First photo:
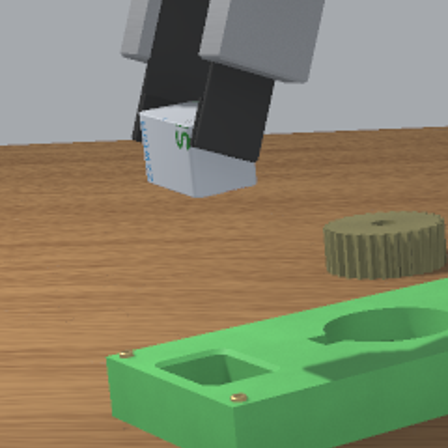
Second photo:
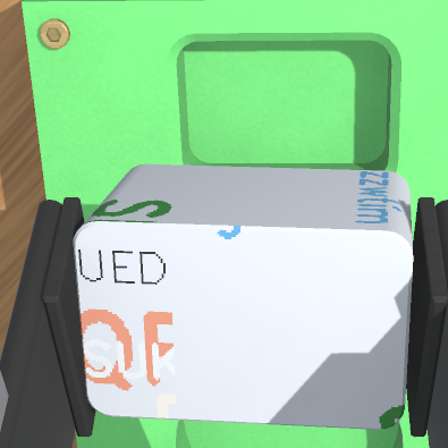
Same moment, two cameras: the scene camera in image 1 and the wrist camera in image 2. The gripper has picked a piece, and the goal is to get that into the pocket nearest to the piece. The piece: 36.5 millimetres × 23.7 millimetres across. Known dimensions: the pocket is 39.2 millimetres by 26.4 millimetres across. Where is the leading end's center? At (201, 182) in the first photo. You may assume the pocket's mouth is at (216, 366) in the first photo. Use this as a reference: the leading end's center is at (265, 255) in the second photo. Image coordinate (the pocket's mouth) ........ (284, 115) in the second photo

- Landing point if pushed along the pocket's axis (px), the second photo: (284, 121)
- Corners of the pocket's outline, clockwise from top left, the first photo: (154, 364), (221, 348), (279, 368), (211, 385)
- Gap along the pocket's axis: 63.3 mm
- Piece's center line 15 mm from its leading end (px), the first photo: (196, 138)
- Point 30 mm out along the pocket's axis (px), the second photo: (276, 166)
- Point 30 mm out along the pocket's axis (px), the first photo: (208, 280)
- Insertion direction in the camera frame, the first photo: [0.07, 0.97, 0.25]
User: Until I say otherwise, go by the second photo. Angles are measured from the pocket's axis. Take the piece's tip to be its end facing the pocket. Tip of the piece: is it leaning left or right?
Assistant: Right.
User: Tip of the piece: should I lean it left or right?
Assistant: Left.
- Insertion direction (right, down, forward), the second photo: [0.03, -0.45, 0.89]
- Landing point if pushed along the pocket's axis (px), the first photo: (219, 365)
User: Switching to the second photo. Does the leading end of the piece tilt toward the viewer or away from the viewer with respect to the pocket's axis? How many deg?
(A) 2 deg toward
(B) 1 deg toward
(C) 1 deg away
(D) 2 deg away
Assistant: D
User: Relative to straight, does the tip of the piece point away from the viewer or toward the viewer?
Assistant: away
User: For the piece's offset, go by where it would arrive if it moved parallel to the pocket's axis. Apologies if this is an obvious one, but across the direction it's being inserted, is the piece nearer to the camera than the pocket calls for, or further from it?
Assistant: further
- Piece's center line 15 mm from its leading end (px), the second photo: (251, 299)
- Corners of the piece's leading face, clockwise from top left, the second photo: (122, 162), (411, 170), (402, 343), (133, 332)
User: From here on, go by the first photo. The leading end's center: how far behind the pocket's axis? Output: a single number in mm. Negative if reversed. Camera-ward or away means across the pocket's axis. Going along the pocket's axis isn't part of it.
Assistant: 0.7
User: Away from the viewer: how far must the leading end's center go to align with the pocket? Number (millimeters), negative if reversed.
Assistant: -0.7
